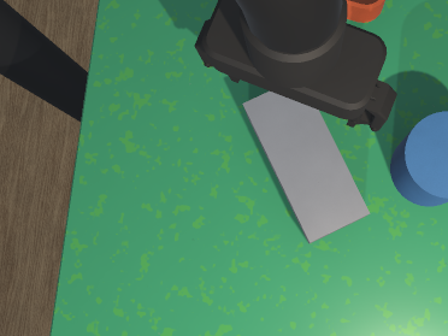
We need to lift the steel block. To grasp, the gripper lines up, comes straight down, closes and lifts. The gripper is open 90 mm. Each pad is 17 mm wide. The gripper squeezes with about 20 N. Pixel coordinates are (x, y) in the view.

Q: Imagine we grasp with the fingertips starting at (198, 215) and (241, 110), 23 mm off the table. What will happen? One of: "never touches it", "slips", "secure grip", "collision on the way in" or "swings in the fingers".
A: collision on the way in
